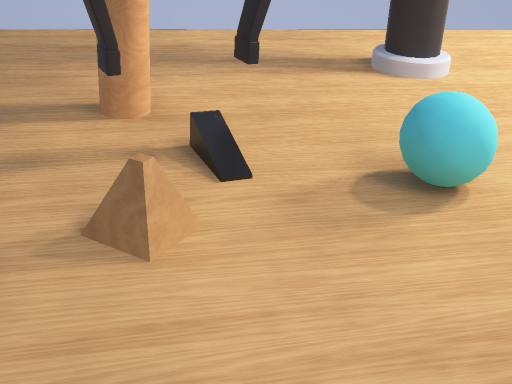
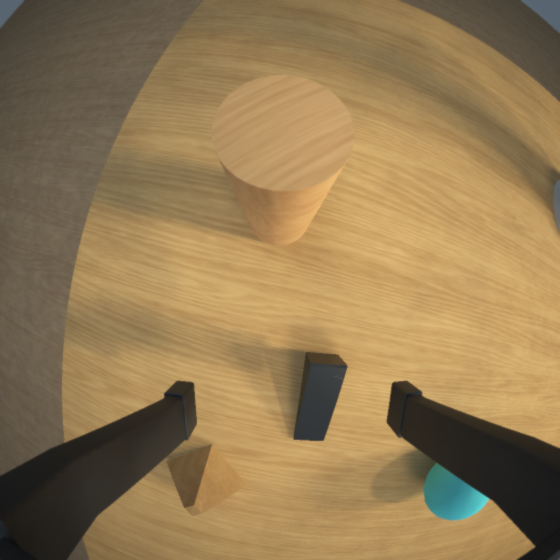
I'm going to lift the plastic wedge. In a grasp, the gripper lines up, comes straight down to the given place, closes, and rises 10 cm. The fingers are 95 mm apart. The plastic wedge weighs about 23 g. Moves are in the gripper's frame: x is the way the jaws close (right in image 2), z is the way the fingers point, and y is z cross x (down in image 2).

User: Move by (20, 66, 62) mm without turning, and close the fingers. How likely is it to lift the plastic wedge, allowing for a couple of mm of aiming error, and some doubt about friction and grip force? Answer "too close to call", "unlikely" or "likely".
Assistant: too close to call

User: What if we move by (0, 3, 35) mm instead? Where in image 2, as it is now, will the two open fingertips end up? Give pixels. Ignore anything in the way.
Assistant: (211, 385) and (367, 385)
